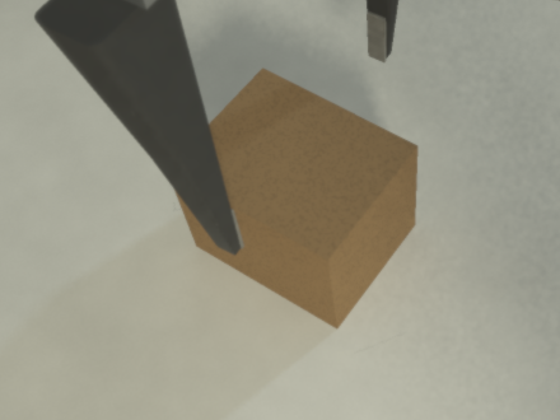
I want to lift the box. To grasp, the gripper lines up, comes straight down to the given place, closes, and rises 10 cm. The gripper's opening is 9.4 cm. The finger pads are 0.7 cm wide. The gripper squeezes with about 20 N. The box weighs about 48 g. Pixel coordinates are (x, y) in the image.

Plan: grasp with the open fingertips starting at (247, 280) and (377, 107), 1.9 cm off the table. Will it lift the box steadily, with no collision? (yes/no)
yes
